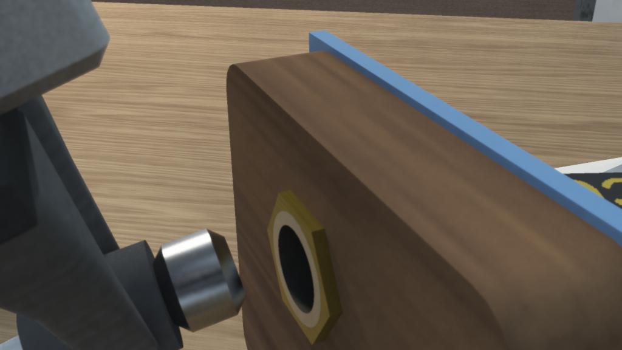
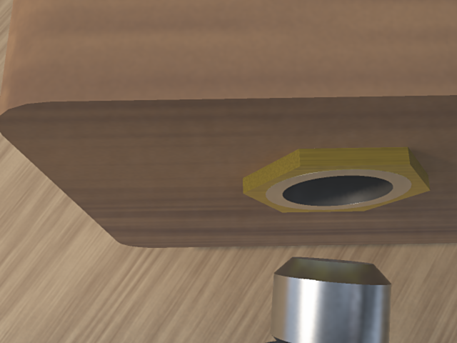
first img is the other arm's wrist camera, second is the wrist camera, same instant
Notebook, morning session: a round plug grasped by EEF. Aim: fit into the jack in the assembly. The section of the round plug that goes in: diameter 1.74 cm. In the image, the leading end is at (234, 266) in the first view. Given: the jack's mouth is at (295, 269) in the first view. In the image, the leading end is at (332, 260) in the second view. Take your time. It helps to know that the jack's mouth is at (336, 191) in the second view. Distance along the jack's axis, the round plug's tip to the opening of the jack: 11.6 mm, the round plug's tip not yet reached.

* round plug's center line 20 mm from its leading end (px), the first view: (132, 305)
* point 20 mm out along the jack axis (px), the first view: (196, 296)
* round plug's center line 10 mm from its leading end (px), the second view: (328, 328)
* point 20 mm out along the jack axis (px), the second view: (347, 318)
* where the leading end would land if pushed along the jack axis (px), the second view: (326, 187)
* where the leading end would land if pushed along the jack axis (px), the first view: (290, 251)

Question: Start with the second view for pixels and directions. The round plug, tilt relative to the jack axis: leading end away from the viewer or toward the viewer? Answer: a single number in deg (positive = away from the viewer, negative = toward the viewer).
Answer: -10

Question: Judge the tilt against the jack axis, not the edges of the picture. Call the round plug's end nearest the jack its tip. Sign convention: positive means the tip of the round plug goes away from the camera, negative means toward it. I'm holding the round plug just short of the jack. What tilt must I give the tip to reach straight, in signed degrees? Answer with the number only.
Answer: 10

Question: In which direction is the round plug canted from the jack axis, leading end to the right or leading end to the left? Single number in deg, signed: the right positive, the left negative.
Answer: 8

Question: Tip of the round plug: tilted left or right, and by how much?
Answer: Right by 8°

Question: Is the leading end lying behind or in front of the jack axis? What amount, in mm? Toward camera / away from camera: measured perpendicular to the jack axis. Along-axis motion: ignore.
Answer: 3.2 mm in front

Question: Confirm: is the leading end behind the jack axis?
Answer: no

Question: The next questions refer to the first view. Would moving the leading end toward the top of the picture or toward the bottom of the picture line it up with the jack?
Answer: down

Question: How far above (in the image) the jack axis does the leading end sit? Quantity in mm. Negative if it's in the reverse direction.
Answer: 3.5
